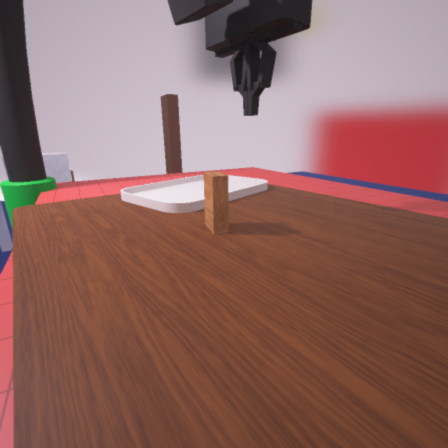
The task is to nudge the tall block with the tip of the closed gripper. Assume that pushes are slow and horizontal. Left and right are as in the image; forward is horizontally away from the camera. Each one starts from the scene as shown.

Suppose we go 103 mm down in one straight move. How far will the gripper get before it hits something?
All the way

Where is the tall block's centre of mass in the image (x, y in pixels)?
(215, 201)

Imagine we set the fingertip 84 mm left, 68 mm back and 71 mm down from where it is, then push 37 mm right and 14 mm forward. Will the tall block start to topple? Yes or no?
Yes
